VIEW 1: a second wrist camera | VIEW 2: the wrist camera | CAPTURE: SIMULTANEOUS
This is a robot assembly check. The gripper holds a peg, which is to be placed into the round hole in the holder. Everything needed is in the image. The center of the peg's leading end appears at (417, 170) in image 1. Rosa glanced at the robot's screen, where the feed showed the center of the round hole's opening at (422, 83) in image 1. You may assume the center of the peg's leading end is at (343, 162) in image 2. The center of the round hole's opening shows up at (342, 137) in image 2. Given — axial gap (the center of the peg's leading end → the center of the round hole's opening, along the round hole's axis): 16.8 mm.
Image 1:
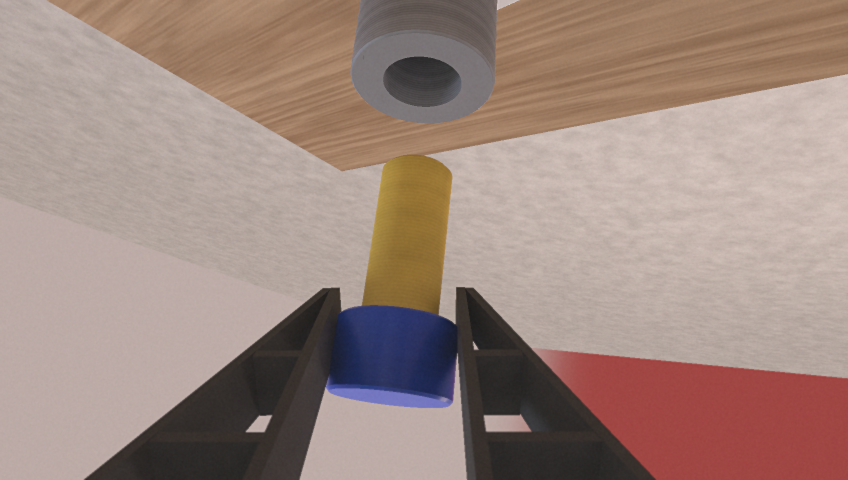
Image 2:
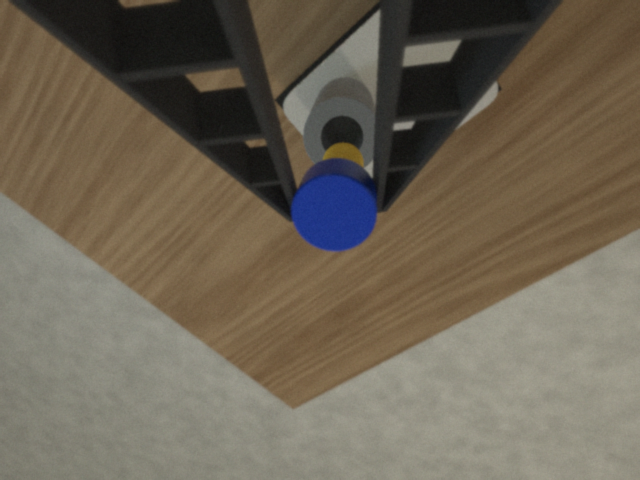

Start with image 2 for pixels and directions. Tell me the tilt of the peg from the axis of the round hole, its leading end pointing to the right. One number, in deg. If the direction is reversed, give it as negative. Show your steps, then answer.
Leading end at (343, 162)
30 mm back along its center line: (336, 196)
If it were straight, that would be at (341, 195)
The difference has a component of 4.1 px to the left
At about 3.84 px/mm, that's 4.1 / 3.84 = 1.1 mm
Its rear end leans asin(1.1 / 30) = 2° that way, so its leading end points to the right
So: +2
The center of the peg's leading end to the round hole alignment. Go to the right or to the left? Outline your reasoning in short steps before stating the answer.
Leading end at (343, 162), round hole at (342, 137)
Gap along the axis ≈ 16.8 mm
Pushed straight in, it lands at (343, 148)
Its miss has a component of 2.1 px to the right
Scale that way ≈ 2.82 px/mm
Offset = 2.1 / 2.82 = 0.7 mm
So: left
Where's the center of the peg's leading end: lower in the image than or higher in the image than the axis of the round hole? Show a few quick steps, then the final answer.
Leading end at (343, 162), round hole at (342, 137)
Gap along the axis ≈ 16.8 mm
Pushed straight in, it lands at (343, 148)
Its miss has a component of 10.9 px toward the bottom of the picture
Scale that way ≈ 2.81 px/mm
Offset = 10.9 / 2.81 = 3.9 mm
So: lower
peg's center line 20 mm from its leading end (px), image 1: (405, 270)
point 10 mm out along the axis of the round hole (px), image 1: (418, 127)
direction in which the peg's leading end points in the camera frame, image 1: [0.11, -0.92, 0.37]
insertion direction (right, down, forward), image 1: [0.07, -0.92, 0.38]
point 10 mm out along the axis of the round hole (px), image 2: (341, 144)
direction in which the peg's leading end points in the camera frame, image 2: [0.10, -0.47, 0.88]
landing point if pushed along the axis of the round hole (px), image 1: (424, 95)
